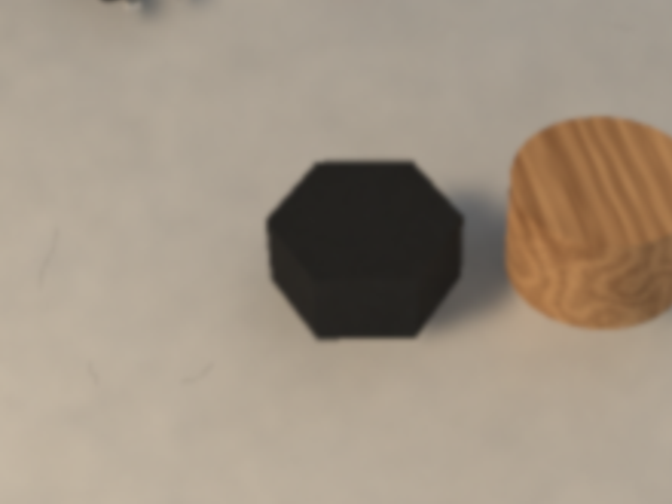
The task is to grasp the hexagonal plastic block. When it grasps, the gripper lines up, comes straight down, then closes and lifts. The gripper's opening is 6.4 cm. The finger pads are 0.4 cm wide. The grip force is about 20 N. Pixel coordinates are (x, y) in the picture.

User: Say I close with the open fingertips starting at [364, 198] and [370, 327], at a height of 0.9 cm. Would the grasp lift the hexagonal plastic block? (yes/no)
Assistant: yes
